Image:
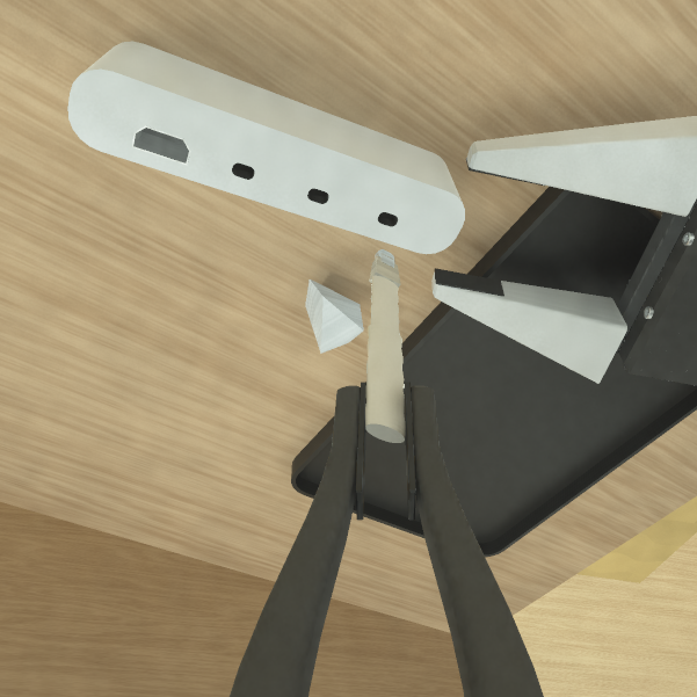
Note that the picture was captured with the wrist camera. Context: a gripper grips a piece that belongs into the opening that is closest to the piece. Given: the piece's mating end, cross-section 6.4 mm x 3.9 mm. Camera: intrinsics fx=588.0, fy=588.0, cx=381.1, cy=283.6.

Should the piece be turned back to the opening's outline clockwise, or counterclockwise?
counterclockwise
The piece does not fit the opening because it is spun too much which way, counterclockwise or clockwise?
clockwise
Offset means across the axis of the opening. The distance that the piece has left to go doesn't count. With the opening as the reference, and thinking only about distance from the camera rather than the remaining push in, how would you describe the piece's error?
Closer to the camera than the target
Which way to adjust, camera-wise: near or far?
Far.
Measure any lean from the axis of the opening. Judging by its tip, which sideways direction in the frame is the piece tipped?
Right
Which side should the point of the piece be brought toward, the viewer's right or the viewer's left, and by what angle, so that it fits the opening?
The viewer's left, 5°
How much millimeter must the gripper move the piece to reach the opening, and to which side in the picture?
3.0 mm to the right
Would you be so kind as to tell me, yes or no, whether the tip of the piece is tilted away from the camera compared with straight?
Yes
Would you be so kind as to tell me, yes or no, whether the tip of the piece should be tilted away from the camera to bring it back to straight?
No
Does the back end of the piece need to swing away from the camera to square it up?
Yes
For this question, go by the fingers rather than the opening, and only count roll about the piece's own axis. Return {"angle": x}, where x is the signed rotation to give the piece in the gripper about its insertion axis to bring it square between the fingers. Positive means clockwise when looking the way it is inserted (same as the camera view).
{"angle": -31}
